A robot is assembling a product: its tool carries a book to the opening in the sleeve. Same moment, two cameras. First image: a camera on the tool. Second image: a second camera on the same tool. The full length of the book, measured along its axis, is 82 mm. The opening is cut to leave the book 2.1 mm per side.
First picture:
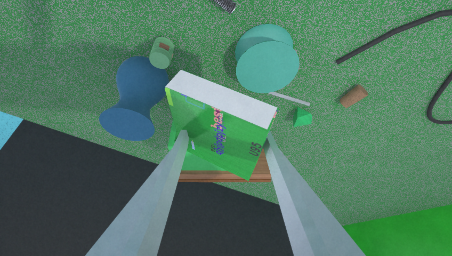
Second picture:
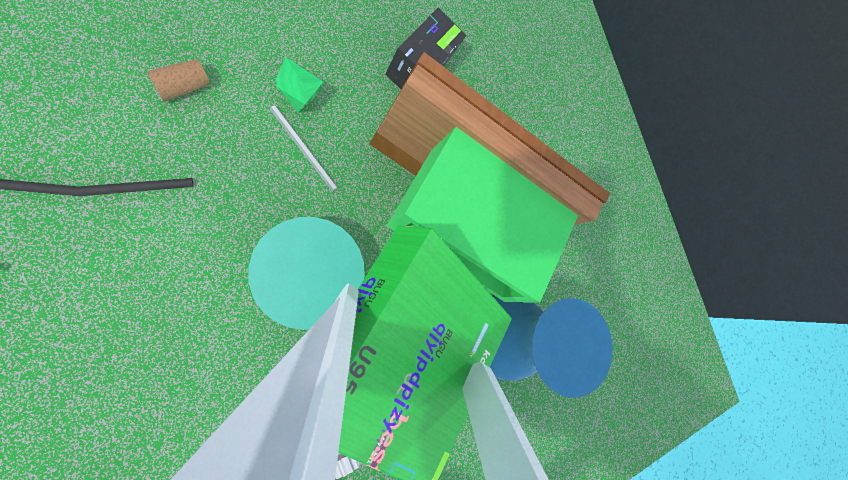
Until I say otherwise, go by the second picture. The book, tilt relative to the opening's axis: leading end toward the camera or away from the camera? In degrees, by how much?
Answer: Away, 5°
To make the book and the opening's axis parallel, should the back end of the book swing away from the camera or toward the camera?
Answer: Away
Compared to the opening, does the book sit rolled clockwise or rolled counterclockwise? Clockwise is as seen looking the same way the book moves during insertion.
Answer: Clockwise
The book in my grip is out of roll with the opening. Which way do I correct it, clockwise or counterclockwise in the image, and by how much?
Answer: Counterclockwise, by 26°.
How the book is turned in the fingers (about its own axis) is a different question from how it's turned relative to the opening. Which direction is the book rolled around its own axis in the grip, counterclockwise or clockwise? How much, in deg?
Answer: Clockwise, 26°
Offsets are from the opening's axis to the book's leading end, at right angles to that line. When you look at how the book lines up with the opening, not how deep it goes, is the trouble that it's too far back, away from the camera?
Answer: No
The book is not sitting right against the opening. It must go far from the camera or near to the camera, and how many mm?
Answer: Far from the camera, by 41.0 mm.
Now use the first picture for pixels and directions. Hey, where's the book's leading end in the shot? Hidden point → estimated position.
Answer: (218, 155)
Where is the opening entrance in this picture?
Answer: (209, 132)
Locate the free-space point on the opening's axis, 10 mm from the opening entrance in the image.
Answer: (208, 127)
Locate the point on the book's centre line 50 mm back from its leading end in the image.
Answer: (219, 125)
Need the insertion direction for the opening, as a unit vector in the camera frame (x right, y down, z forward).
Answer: [0.01, 0.61, 0.79]
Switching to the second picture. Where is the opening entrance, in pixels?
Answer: (460, 262)
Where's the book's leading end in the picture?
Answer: (459, 274)
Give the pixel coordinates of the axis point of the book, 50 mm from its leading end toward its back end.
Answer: (403, 378)
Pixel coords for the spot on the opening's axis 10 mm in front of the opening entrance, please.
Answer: (452, 278)
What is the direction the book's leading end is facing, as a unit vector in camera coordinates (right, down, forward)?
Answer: [0.48, -0.80, 0.36]
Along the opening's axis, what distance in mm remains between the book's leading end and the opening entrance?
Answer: 16.6 mm
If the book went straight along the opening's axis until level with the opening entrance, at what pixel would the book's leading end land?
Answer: (475, 242)
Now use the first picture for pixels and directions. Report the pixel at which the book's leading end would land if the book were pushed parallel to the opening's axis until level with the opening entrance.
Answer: (218, 164)
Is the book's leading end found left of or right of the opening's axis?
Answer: Right
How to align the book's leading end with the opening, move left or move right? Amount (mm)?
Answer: Left, 7.7 mm
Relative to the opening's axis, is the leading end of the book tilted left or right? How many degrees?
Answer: Left, 2°
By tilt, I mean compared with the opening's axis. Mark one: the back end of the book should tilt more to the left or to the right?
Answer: left
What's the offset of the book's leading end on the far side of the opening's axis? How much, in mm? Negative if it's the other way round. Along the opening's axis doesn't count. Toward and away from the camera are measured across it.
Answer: -40.3
